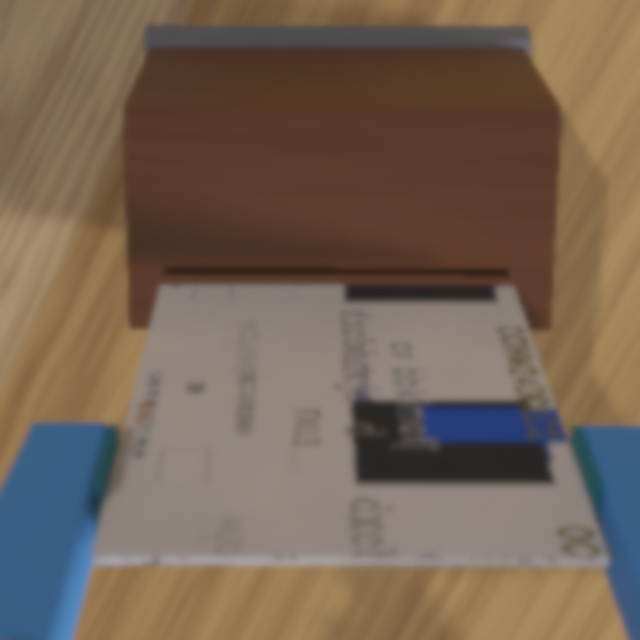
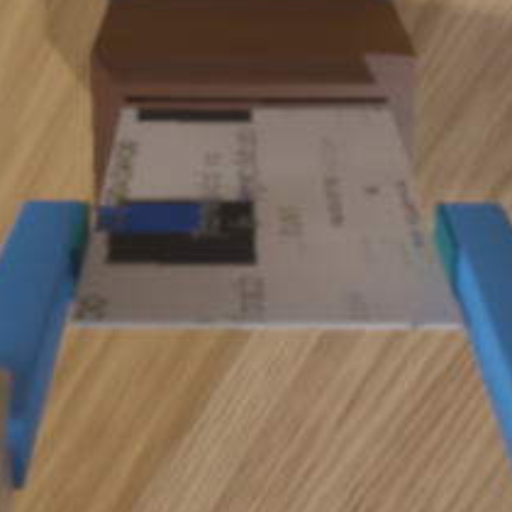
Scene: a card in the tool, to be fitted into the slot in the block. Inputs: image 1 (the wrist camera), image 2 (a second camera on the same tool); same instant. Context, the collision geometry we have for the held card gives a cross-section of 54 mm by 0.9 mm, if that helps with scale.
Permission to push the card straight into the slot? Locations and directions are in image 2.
Yes. It's lined up and straight, so slide it straight in.
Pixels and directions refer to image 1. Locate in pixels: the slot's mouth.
(336, 271)
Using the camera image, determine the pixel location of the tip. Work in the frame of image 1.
(337, 287)
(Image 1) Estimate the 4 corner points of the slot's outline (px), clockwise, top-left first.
(170, 267), (502, 268), (502, 276), (170, 274)
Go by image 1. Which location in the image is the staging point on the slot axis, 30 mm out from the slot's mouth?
(340, 341)
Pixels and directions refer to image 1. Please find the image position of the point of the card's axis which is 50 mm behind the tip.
(343, 420)
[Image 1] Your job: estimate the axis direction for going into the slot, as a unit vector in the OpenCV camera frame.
[0.00, -0.30, 0.95]
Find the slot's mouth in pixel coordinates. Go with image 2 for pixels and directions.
(255, 100)
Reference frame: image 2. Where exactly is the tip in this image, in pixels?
(256, 111)
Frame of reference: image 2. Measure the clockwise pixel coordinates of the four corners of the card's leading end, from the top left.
(129, 108), (383, 109), (383, 113), (129, 112)
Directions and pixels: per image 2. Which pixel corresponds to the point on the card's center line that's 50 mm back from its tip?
(261, 215)
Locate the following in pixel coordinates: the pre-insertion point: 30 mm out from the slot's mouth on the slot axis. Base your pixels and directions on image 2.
(258, 154)
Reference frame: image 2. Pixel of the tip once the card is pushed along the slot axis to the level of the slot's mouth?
(256, 99)
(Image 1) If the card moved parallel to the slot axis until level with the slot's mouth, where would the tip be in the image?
(336, 272)
